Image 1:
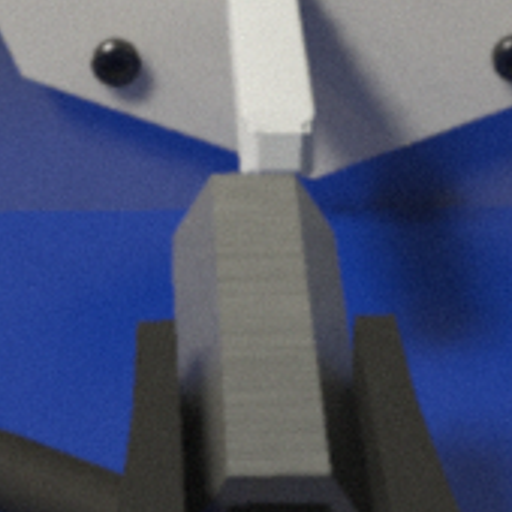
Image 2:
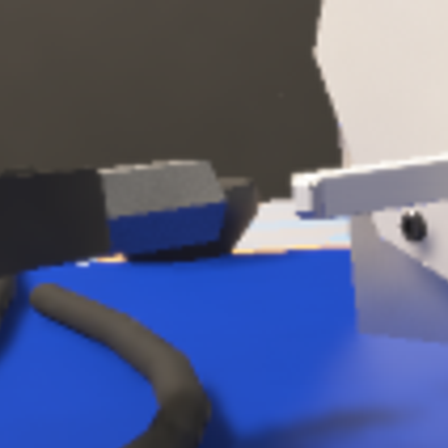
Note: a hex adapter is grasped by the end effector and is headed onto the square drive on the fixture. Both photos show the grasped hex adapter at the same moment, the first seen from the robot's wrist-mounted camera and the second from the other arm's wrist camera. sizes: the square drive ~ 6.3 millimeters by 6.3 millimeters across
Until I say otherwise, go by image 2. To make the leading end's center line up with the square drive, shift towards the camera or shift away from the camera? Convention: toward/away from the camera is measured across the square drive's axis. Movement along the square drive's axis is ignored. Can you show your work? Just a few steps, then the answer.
Image 2: leading end at [201, 199], square drive at [302, 199]
Image 1: leading end at [253, 232], square drive at [279, 151]
Let g be the gap along the axis, d the offset away from image 2's camera, and s the offset downward in image 2
s ≈ -2.0 mm
In image 2 it looks 13.7 mm out along the axis: 0.79 g + 0.61 d = 13.7
In image 1 it looks -2.8 mm across the axis (right is positive): -1.0 d = -2.8
Solving: g = 15.2 mm, d = 2.8 mm
So: towards
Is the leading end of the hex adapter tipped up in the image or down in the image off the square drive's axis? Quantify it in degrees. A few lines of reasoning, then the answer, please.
Leading end at [201, 199]
10 mm back along its center line: [139, 208]
If it were straight, that would be at [139, 208]
The difference has a component of 0.1 px up in the image
At about 7.49 px/mm, that's 0.1 / 7.49 = 0.0 mm
Its back end leans asin(0.0 / 10) = 0° that way
So: 0°
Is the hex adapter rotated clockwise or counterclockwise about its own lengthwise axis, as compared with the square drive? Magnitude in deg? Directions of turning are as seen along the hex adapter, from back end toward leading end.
counterclockwise, 1°
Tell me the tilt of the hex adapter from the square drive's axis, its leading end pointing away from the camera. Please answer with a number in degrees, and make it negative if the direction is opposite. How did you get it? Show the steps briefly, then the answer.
Leading end at [201, 199]
10 mm back along its center line: [139, 208]
If it were straight, that would be at [139, 208]
The difference has a component of 0.2 px away from the camera
At about 4.17 px/mm, that's 0.2 / 4.17 = 0.0 mm
Its back end leans asin(0.0 / 10) = 0° that way
So: 0
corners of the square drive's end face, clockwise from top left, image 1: [249, 125], [309, 124], [308, 177], [248, 177]
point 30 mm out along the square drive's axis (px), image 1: [305, 361]
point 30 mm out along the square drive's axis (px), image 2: [123, 226]
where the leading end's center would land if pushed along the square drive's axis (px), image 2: [288, 187]
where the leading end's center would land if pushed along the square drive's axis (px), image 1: [244, 135]
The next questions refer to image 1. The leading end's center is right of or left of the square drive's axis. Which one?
left
